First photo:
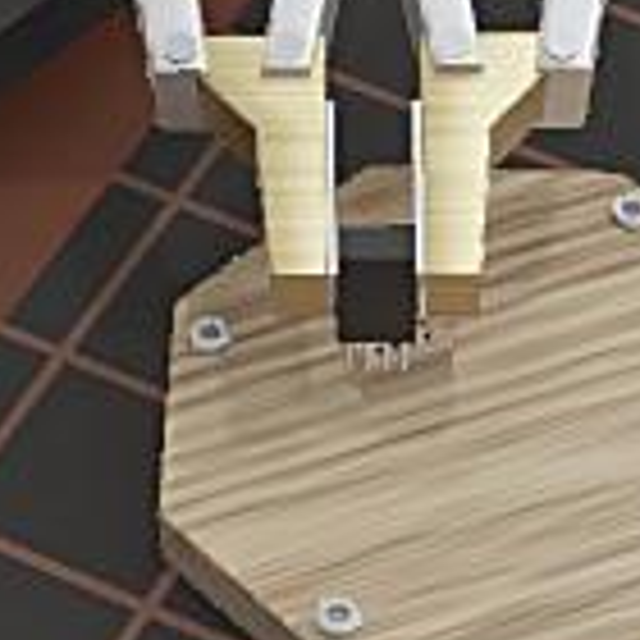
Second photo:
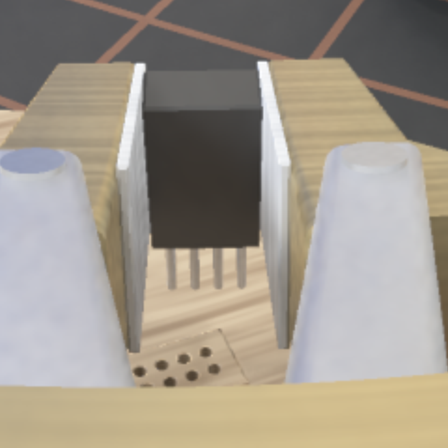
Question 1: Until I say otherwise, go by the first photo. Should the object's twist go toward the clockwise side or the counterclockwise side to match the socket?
counterclockwise
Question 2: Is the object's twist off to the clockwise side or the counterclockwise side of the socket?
clockwise
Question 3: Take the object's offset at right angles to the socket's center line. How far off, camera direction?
9.0 mm too close to the camera.
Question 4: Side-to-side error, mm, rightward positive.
-3.4 mm
